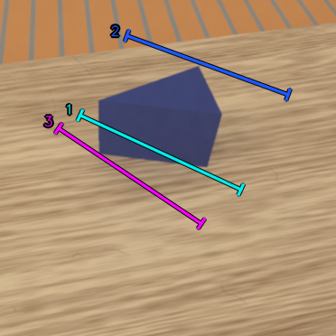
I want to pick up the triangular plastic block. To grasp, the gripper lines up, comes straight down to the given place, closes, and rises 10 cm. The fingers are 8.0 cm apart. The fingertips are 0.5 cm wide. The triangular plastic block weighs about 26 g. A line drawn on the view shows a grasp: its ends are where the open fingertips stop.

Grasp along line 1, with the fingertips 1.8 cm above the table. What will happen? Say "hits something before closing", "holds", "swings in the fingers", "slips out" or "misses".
holds
